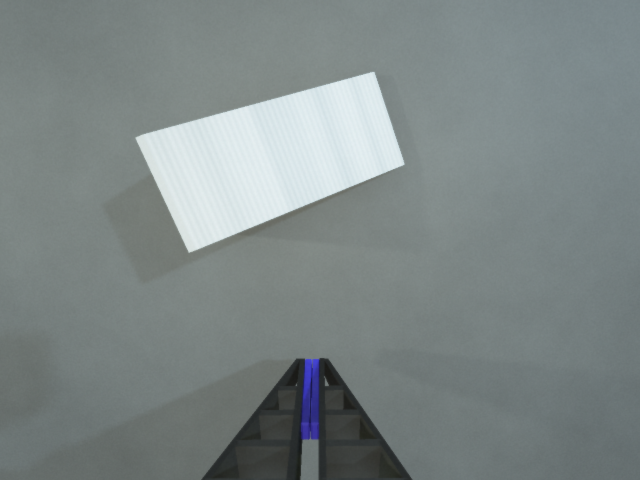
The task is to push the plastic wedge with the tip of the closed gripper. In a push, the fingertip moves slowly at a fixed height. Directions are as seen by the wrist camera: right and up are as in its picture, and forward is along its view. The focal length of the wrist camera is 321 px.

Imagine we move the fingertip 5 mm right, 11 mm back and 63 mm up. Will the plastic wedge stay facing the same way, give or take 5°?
No

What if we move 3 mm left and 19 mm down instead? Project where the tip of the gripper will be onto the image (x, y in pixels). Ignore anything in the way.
(304, 421)

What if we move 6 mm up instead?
(312, 347)
